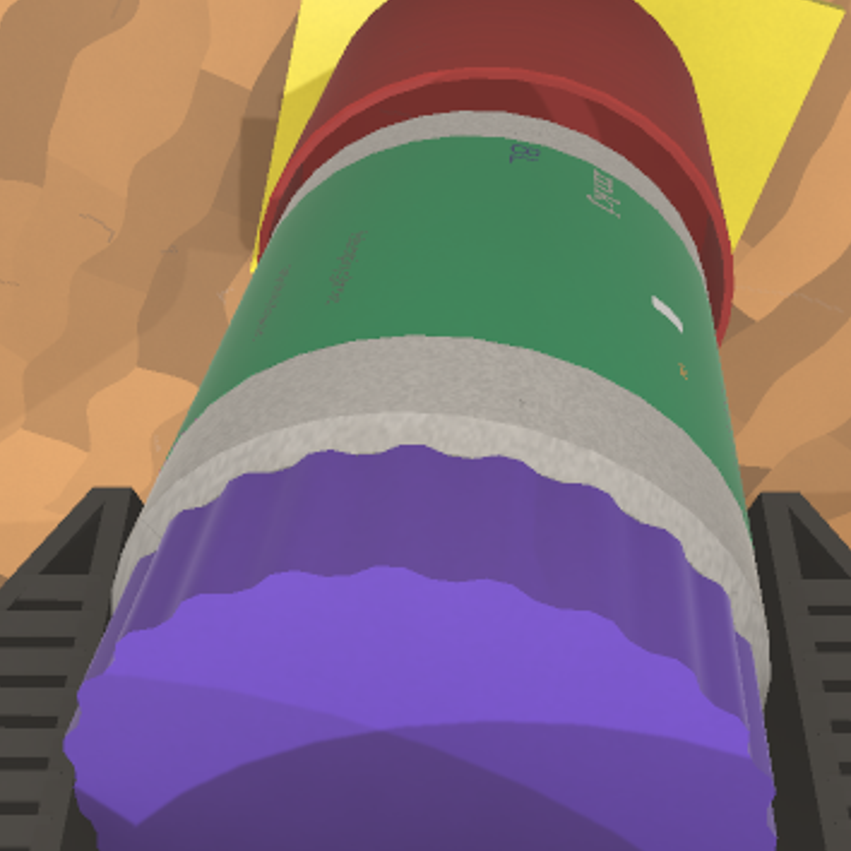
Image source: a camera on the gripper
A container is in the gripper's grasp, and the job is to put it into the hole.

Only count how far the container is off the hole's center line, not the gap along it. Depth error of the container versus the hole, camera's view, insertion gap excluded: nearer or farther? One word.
farther

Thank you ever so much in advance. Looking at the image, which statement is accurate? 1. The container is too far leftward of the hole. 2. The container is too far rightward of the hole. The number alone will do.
1

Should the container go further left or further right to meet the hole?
right
